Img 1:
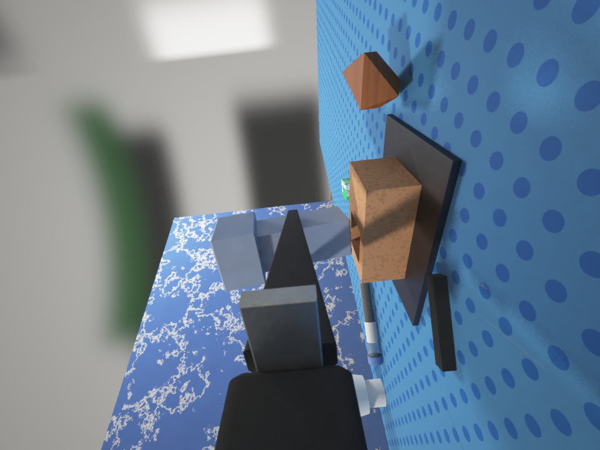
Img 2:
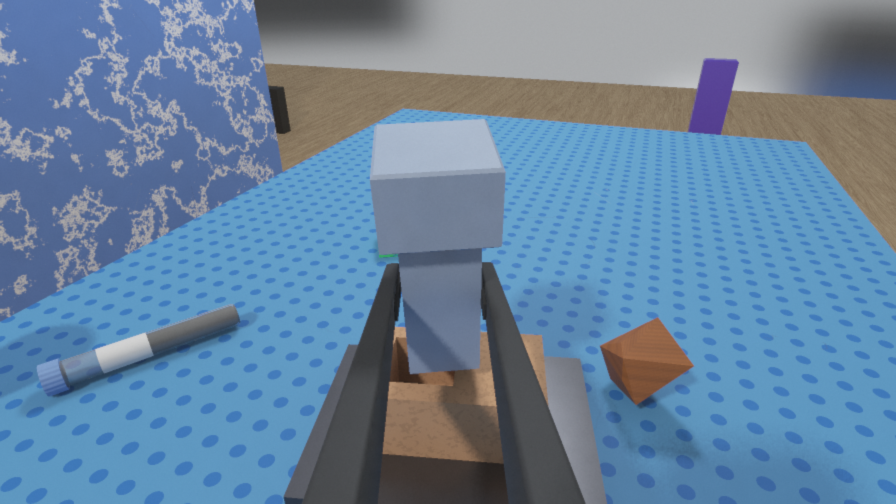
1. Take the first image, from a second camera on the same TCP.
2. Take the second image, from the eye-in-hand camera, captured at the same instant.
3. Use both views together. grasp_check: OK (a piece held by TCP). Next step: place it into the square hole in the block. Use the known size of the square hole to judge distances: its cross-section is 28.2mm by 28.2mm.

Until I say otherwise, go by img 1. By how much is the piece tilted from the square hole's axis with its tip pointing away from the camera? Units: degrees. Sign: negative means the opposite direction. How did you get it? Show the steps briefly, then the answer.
If it were straight, the piece would be seen about 81° from end-on
It's seen about 75° from end-on
Its back end leans 81 - 75 = 6° closer to the camera, so its tip points farther from the camera
Answer: 6

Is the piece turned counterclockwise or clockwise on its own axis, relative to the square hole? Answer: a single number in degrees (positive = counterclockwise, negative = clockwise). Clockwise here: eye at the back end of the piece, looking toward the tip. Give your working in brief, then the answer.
Across its tip, its midline runs from [344, 213] to [346, 244]
Matched to the square hole, that would run from [345, 214] to [345, 242]
So it's rolled about 10° counterclockwise
Answer: 10

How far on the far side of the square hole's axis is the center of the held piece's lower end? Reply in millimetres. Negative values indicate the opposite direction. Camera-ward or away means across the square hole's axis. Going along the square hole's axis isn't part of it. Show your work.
Img 1: tip at [345, 229], square hole at [355, 237]
Img 2: tip at [442, 347], square hole at [422, 360]
Let g be the gap along the axis, d the offset away from img 1's camera, and s the offset downward in img 1
s ≈ -6.6 mm
In img 1 it looks 6.2 mm out along the axis: 0.98 g + 0.19 d = 6.2
In img 2 it looks 8.3 mm across the axis (right is positive): -0.47 d - 0.88 s = 8.3
Solving: g = 7.4 mm, d = -5.3 mm
Answer: -5.3

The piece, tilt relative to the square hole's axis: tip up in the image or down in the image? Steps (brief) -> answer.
Tip at [345, 229]
50 mm back along its center line: [277, 242]
If it were straight, that would be at [276, 236]
The difference has a component of 5.7 px down in the image
At about 1.4 px/mm, that's 5.7 / 1.4 = 4.1 mm
Its back end leans asin(4.1 / 50) = 5° that way, so its tip points up in the image
Answer: up
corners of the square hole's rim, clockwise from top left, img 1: [351, 211], [360, 233], [359, 264], [350, 240]
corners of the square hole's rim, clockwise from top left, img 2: [396, 337], [459, 340], [453, 386], [382, 381]
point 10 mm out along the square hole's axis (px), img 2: [422, 341]
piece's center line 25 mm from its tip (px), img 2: [440, 302]
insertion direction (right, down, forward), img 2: [0.01, 0.88, 0.48]
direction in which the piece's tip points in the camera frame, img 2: [0.02, 0.81, 0.59]
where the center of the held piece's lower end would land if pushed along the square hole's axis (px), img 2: [442, 361]
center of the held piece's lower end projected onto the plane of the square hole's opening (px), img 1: [355, 228]

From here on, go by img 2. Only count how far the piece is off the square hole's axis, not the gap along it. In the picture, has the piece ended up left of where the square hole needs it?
No

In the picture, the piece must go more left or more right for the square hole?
More left
